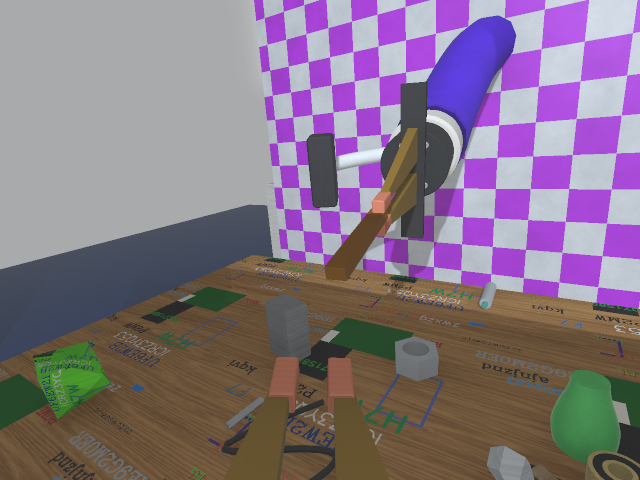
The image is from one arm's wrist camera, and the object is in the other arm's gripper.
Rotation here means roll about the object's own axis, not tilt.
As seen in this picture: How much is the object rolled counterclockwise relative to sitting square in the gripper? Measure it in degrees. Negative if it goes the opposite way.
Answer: 3

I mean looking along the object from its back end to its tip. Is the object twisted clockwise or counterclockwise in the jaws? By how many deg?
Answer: clockwise, 3°
